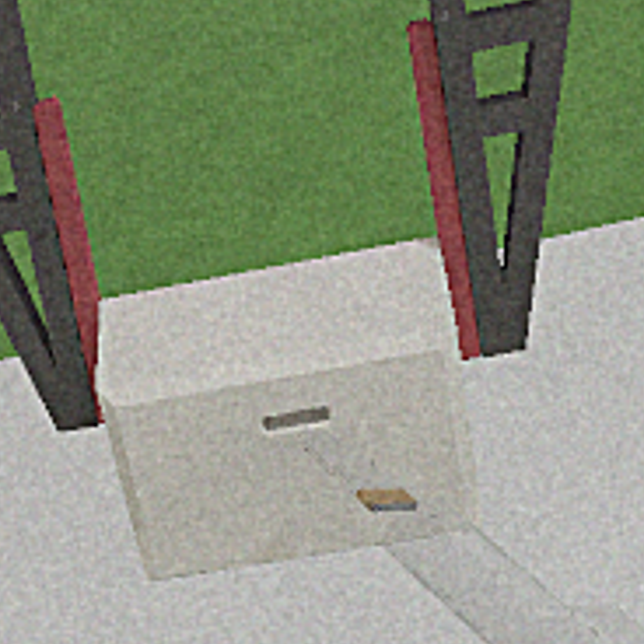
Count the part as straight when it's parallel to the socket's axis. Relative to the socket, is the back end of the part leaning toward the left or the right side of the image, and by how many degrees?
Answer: Toward the right side, 32 degrees
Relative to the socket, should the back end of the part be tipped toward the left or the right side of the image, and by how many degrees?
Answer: Toward the left side, 32 degrees
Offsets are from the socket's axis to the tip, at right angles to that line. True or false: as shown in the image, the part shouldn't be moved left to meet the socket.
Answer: False
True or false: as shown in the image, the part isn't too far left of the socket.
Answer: True
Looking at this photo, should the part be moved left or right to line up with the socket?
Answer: It should be moved left.
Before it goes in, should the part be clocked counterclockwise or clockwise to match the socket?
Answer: counterclockwise
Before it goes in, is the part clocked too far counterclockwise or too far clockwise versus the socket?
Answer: clockwise
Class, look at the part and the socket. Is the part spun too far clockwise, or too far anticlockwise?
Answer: clockwise
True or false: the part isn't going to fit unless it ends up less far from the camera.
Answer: False
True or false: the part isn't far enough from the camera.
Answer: True
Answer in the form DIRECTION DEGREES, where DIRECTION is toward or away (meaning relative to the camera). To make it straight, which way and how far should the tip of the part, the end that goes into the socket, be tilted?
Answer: away 9
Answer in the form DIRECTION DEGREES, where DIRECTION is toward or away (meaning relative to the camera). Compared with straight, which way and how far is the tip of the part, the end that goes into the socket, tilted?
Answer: toward 9
